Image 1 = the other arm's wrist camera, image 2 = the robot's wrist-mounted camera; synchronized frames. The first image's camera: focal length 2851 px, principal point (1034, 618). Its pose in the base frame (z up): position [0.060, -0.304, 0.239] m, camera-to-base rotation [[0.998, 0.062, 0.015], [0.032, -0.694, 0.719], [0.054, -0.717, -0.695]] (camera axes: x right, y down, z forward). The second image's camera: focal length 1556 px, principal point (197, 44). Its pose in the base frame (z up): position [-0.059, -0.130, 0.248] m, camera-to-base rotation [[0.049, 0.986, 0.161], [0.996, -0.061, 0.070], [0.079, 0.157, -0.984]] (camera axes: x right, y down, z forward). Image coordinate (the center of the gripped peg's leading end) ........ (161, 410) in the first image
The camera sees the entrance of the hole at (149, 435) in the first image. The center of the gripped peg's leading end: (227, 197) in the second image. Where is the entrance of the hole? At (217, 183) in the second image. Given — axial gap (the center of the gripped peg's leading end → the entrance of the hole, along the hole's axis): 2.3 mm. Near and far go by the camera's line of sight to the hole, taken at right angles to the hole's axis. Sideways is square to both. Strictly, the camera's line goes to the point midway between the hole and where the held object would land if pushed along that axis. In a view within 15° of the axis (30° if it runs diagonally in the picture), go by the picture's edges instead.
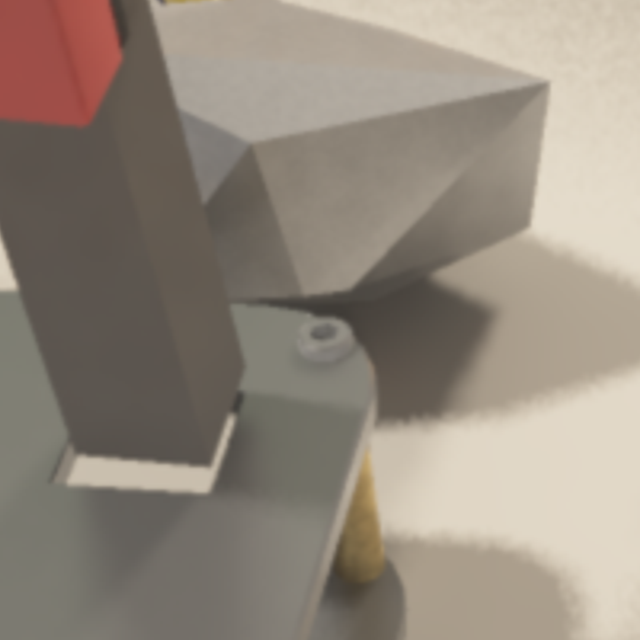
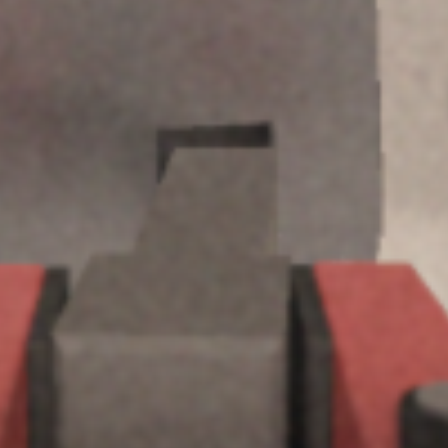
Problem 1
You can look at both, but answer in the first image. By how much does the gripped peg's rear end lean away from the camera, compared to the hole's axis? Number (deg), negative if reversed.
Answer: -8
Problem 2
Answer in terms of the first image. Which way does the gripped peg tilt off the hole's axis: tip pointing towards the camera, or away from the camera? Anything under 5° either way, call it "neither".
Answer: away
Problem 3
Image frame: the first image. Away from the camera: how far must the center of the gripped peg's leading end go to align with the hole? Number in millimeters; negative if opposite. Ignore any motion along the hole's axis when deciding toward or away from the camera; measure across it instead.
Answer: 0
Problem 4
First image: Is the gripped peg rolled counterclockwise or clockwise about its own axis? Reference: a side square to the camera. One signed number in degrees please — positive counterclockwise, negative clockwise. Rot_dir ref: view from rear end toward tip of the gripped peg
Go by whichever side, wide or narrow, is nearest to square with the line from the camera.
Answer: -27
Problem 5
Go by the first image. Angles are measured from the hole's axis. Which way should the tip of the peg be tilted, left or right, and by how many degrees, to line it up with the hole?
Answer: Left, 4 degrees
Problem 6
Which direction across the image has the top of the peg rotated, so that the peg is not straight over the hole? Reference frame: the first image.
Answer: Left
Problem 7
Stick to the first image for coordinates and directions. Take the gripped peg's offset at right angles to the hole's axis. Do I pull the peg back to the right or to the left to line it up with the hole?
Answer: left
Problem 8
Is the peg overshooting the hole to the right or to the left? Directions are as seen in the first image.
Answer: right
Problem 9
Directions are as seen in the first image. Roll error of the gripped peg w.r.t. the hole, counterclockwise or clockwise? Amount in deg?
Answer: clockwise, 2°
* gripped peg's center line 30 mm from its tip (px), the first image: (85, 159)
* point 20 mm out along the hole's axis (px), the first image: (110, 251)
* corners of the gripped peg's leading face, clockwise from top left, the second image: (175, 146), (278, 148), (278, 248), (176, 246)
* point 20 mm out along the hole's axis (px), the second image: (235, 230)
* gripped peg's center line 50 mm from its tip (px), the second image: (190, 353)
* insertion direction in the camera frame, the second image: [-0.08, -0.16, 0.98]
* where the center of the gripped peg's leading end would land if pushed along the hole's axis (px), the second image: (225, 192)
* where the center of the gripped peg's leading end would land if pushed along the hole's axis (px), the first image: (166, 430)
